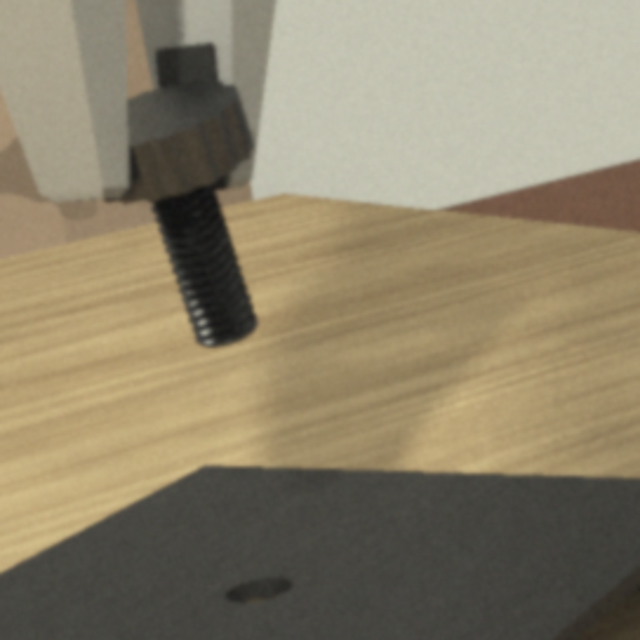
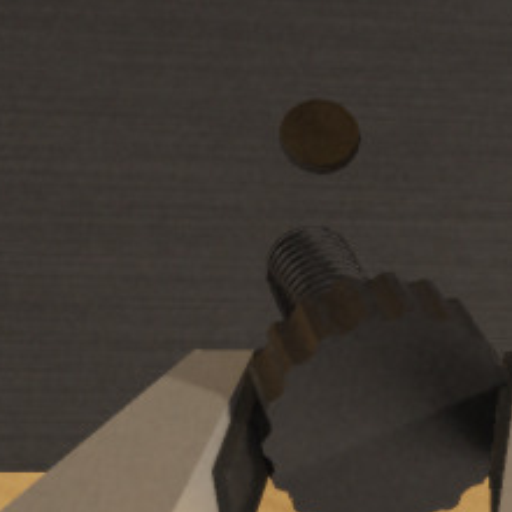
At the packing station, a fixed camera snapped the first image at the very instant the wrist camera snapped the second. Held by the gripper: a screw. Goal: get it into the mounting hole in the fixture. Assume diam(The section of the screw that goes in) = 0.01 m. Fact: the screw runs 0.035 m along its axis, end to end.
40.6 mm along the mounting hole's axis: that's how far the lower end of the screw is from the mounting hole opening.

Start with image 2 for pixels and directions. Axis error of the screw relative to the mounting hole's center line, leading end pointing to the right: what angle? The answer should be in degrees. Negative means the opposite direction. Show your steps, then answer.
Leading end at (308, 264)
30 mm back along its center line: (379, 402)
If it were straight, that would be at (306, 414)
The difference has a component of 73.1 px to the right
At about 10.73 px/mm, that's 73.1 / 10.73 = 6.8 mm
Its back end leans asin(6.8 / 30) = 13° that way, so its leading end points to the left
Answer: -13
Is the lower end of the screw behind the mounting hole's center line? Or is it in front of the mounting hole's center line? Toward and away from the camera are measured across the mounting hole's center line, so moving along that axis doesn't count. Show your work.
Image 2: leading end at (308, 264), mounting hole at (319, 137)
Image 1: leading end at (227, 333), mounting hole at (258, 590)
Let g be the gap along the axis, d the offset away from image 2's camera, and s the offset to the right in image 2
s ≈ -1.2 mm
In image 2 it looks 13.8 mm out along the axis: 0.39 g + 0.92 d + 0.01 s = 13.8
In image 1 it looks 38.2 mm out along the axis: 0.95 g + 0.21 d - 0.25 s = 38.2
Solving: g = 40.4 mm, d = -2.1 mm
Answer: in front
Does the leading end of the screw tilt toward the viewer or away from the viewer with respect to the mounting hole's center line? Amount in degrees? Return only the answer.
away, 2 degrees
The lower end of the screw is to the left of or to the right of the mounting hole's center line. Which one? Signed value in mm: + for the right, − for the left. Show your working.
Leading end at (308, 264), mounting hole at (319, 137)
Gap along the axis ≈ 40.6 mm
Pushed straight in, it lands at (310, 119)
Its miss has a component of 9.5 px to the left
Scale that way ≈ 7.73 px/mm
Offset = 9.5 / 7.73 = 1.2 mm
Answer: -1.2
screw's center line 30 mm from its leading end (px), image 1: (165, 144)
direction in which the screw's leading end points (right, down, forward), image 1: [0.21, 0.84, 0.51]
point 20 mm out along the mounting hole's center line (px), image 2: (319, 203)
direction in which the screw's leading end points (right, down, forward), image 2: [-0.36, -0.52, 0.77]
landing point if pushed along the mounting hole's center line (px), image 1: (276, 588)
